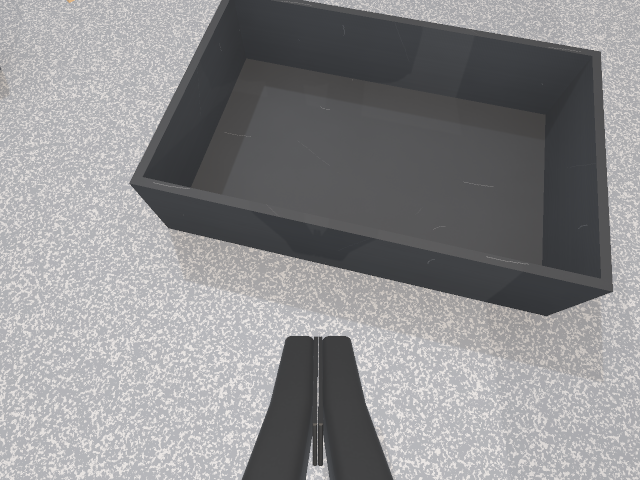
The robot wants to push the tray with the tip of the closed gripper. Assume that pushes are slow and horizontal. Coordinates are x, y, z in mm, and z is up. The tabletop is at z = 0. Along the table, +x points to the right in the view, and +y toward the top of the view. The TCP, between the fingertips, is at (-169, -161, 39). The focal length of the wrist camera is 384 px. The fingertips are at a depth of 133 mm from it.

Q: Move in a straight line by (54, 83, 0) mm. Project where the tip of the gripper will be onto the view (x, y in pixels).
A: (443, 152)

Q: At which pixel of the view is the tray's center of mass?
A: (376, 151)

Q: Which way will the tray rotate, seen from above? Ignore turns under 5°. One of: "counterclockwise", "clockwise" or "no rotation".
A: counterclockwise
